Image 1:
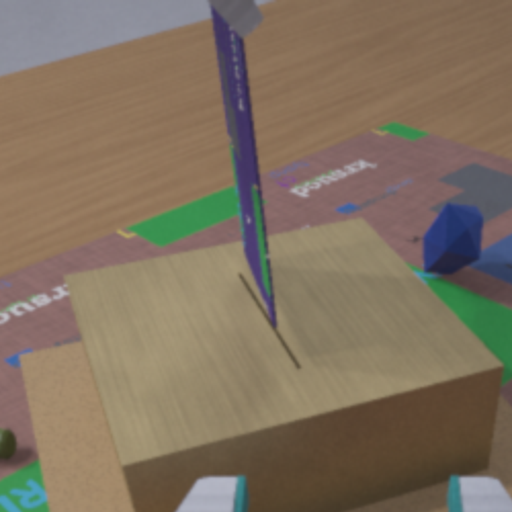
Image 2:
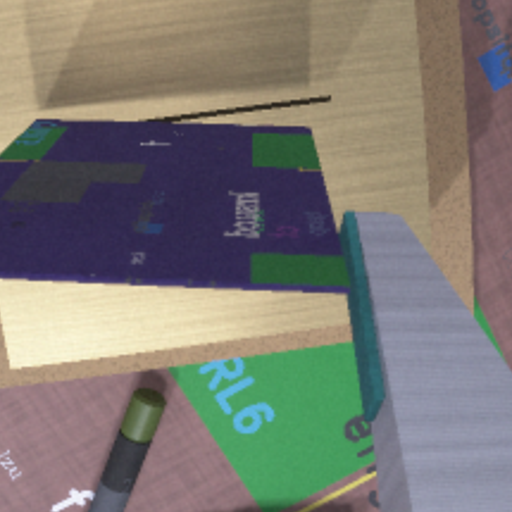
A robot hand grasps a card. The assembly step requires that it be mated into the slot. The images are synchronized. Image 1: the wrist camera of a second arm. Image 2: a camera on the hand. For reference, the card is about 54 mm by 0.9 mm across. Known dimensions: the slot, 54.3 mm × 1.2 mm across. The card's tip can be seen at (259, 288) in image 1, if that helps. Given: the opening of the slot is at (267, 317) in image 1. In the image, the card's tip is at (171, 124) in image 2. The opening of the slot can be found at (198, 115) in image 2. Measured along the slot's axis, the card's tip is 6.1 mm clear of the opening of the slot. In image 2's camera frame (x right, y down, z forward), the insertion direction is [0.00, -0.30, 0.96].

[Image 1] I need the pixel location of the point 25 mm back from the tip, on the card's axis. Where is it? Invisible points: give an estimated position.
(247, 197)

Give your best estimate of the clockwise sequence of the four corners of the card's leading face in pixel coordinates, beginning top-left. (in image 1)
(245, 257), (248, 256), (276, 325), (273, 326)

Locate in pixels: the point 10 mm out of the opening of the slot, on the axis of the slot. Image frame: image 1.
(264, 285)

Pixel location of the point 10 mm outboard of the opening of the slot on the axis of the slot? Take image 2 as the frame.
(202, 125)

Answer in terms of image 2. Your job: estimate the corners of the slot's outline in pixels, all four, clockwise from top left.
(70, 130), (325, 96), (325, 102), (71, 136)

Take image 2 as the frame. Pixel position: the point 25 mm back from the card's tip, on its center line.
(160, 154)

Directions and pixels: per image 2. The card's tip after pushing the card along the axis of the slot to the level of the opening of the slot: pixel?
(170, 118)

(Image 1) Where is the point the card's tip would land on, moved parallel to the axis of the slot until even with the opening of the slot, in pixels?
(261, 307)

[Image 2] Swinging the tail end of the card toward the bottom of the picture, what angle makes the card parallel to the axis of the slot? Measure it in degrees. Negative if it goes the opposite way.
-1

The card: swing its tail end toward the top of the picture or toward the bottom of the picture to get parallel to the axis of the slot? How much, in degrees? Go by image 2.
1° up

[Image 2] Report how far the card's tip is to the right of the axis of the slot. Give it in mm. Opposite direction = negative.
-5.7

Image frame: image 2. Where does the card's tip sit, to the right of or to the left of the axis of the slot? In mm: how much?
5.7 mm left

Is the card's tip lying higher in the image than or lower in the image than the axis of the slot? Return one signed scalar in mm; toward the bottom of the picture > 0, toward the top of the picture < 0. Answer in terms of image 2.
0.6

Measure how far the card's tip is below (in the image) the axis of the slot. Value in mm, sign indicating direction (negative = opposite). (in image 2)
0.6

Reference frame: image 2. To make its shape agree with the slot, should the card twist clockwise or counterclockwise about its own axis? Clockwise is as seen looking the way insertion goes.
Counterclockwise

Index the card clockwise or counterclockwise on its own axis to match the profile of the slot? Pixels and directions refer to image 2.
Counterclockwise

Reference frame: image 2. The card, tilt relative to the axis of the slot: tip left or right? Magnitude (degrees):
7° right

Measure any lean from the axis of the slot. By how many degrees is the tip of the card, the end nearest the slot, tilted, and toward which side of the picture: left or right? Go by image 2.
7° to the right

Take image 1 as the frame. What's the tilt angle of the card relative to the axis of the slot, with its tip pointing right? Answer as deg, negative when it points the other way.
2

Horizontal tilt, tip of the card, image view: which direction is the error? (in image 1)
Right
